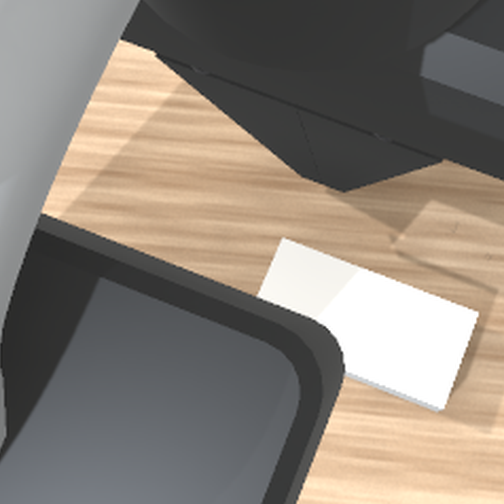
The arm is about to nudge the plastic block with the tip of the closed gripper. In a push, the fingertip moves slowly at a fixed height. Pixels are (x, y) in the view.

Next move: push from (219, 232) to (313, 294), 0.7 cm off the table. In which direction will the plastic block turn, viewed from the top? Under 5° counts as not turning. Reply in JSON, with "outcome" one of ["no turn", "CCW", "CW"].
{"outcome": "no turn"}
